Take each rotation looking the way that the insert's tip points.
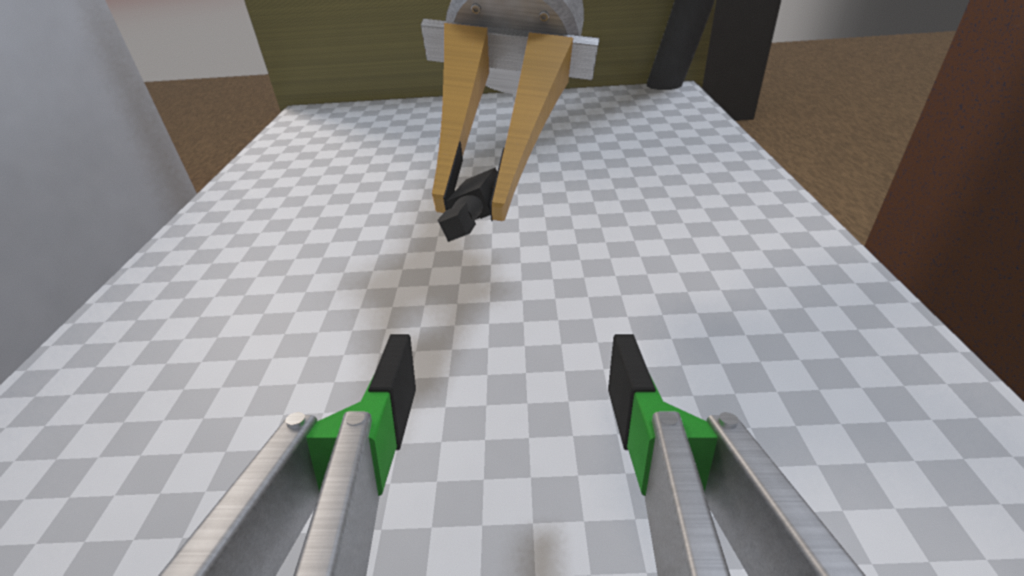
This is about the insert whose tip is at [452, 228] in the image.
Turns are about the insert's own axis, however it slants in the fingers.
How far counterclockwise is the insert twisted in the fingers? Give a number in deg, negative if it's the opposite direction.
-29

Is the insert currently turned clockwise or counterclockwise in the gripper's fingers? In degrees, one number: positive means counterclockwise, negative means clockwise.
-29
